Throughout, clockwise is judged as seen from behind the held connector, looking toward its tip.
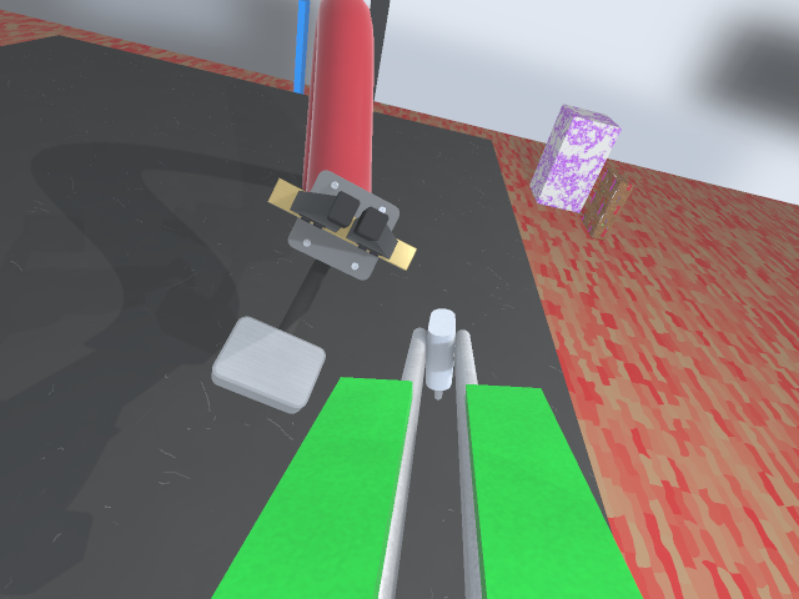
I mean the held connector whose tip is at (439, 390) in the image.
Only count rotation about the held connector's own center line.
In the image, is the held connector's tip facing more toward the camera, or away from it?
Away
